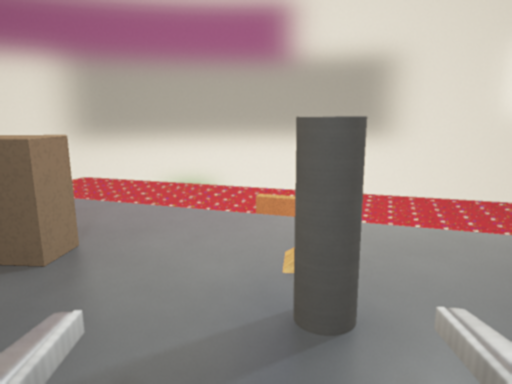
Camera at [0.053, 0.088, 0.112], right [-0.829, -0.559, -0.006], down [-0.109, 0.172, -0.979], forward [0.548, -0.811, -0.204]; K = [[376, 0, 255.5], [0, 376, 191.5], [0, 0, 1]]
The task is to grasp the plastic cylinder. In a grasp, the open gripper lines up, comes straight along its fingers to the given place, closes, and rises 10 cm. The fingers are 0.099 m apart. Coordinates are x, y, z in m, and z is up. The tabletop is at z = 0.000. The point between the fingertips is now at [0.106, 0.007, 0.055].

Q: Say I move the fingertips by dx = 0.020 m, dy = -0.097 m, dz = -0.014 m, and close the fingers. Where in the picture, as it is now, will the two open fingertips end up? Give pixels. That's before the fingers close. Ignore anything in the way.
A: [235, 251] and [422, 249]

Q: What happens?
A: It's held firmly, and lifts cleanly.
